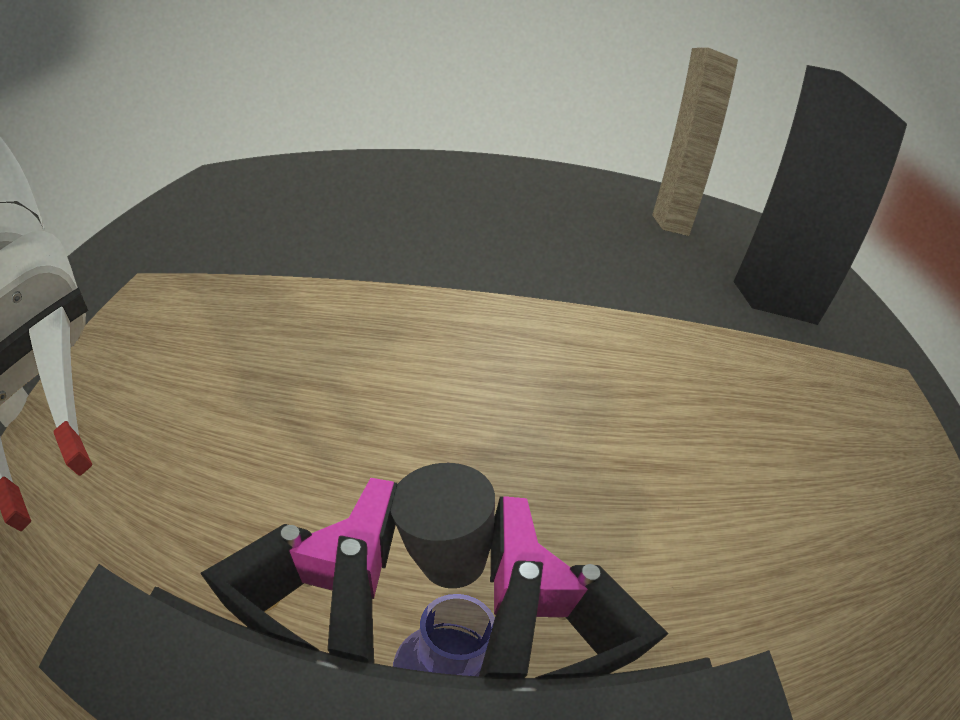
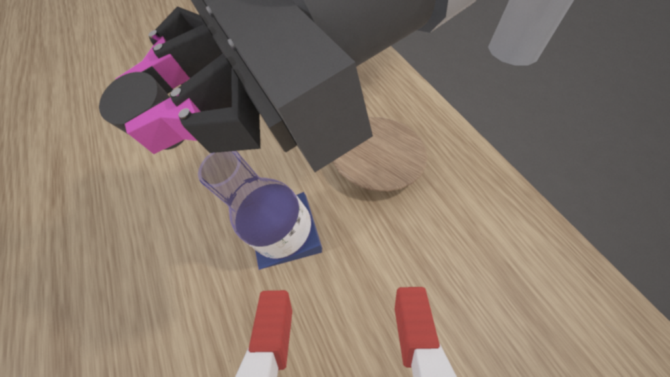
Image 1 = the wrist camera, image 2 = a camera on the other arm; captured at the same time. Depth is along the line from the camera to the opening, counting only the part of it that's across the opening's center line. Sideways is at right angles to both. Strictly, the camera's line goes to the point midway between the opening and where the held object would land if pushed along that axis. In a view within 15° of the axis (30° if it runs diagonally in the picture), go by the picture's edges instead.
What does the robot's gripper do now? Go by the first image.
Swing the held stopper's back end 11 degrees right and 2 degrees farther from the camera, pivoting on its leading end. Move the held stopper 6.6 mm right and 2.9 mm closer to the camera. Then guide it straight in.
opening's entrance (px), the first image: [458, 625]
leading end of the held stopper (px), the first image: [453, 561]
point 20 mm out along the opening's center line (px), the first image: [463, 605]
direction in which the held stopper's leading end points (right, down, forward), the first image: [0.05, 0.88, 0.47]
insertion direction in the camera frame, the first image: [-0.14, 0.88, 0.46]
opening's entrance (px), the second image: [219, 166]
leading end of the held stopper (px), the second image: [170, 132]
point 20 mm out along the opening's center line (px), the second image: [201, 149]
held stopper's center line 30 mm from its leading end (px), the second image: [130, 99]
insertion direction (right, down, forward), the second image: [0.25, 0.49, 0.84]
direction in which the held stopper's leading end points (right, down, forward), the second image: [0.14, 0.35, 0.92]
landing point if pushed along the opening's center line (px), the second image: [217, 176]
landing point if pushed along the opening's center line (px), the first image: [443, 616]
